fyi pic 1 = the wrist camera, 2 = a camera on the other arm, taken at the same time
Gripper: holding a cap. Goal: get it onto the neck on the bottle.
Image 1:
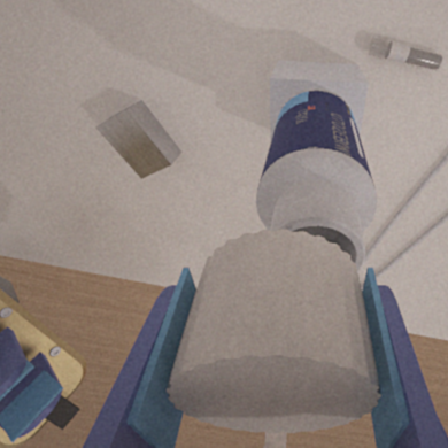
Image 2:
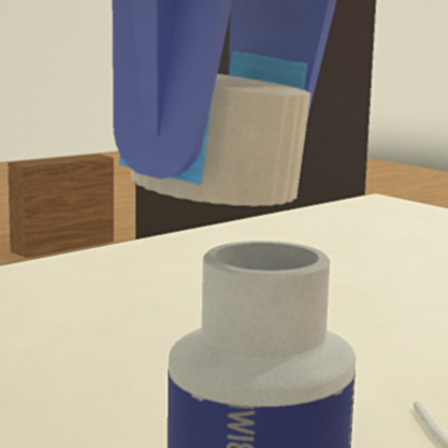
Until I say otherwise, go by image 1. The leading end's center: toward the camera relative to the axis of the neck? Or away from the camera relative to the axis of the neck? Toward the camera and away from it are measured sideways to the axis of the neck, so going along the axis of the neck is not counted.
toward
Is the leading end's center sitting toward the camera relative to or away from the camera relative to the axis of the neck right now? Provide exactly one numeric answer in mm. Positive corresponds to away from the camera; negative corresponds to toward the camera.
-8
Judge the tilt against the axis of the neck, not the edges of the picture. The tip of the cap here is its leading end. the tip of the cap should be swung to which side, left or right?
right
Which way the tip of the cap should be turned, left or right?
It should be turned to the right.
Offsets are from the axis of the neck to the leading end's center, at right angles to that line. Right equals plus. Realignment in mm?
8 mm
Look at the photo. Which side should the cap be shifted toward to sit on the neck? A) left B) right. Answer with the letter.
B
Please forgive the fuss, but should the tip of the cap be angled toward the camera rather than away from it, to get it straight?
No
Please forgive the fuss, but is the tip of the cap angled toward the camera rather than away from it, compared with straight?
Yes
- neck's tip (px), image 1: (315, 256)
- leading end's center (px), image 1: (281, 282)
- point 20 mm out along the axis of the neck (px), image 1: (316, 322)
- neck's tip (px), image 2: (267, 255)
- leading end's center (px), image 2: (215, 185)
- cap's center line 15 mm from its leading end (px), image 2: (223, 116)
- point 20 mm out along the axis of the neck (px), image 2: (270, 167)
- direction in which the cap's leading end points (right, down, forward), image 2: [-0.15, 0.97, 0.19]
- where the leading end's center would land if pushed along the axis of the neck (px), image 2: (213, 257)
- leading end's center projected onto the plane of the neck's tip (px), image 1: (286, 233)
